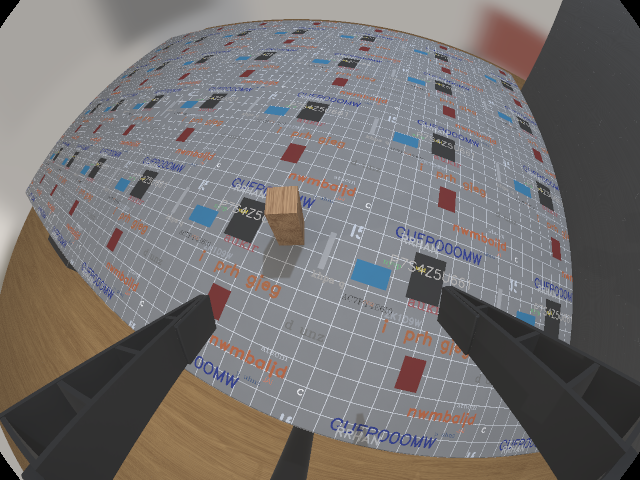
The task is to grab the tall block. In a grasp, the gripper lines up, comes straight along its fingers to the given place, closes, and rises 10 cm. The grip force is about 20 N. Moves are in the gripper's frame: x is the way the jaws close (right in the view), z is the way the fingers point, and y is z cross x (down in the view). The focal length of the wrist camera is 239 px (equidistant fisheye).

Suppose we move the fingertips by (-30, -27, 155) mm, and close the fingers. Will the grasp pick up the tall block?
Yes

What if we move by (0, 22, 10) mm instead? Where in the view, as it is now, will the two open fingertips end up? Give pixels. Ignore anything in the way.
(229, 339) and (424, 332)

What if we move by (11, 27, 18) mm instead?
(254, 340) and (436, 330)

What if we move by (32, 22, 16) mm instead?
(289, 336) and (468, 319)

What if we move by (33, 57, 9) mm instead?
(297, 389) and (462, 370)

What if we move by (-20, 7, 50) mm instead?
(219, 285) and (375, 282)

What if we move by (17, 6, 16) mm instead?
(259, 309) and (453, 298)

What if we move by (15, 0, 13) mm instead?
(251, 301) and (453, 290)

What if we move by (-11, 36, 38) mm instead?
(231, 332) and (389, 330)
